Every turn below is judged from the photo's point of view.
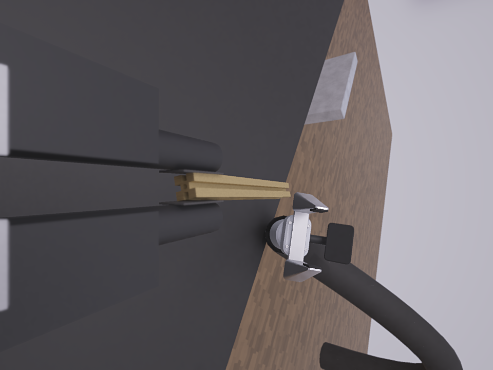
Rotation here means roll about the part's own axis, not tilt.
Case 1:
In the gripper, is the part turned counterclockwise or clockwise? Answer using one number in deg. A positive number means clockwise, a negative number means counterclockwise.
-11

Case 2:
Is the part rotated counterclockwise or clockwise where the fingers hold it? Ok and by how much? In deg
counterclockwise, 11 degrees
